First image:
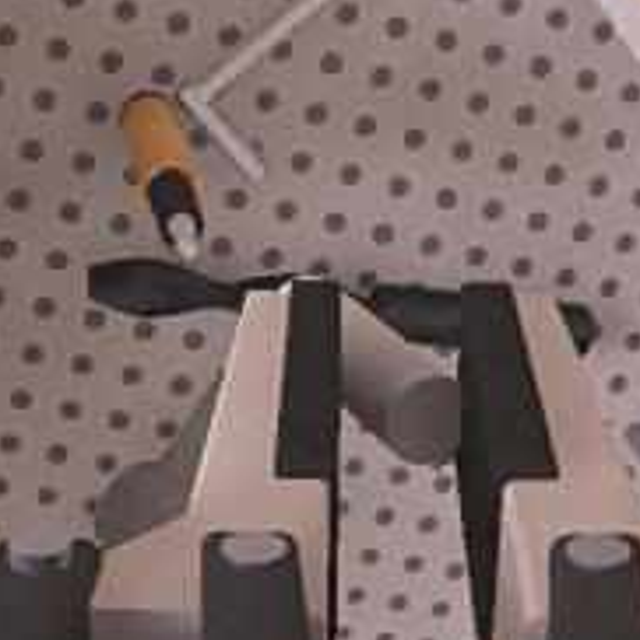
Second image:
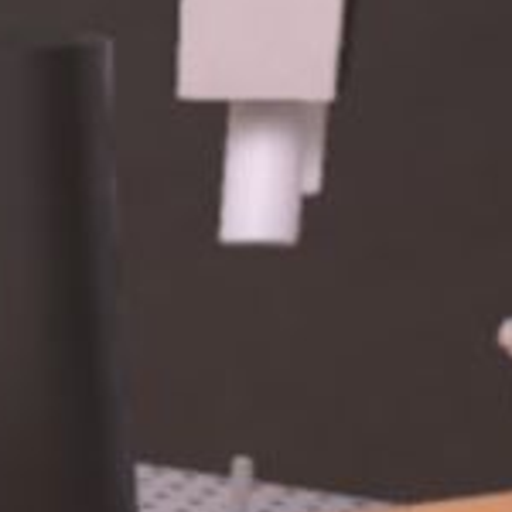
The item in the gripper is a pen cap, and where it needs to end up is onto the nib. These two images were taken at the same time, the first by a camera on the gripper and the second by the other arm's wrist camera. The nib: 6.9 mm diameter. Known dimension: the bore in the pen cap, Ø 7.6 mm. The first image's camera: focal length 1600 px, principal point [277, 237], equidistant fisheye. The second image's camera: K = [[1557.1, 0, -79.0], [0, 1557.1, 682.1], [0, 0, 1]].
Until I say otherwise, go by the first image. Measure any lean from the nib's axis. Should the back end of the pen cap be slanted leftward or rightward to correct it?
It should be slanted leftward.
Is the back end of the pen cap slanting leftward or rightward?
It slants rightward.
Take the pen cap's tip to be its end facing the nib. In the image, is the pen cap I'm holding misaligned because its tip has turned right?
No
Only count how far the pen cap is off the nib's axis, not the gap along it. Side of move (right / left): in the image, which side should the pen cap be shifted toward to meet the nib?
Left
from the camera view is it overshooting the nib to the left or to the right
to the right
